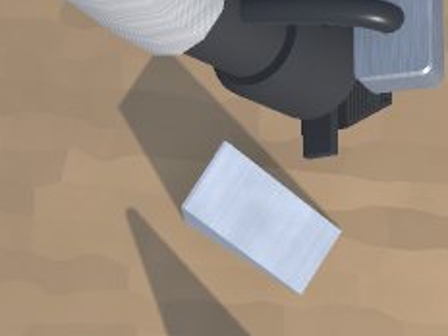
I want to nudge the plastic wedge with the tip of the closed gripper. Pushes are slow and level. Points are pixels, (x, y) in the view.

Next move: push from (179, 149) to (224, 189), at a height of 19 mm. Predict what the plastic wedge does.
It slides along with almost no turn.
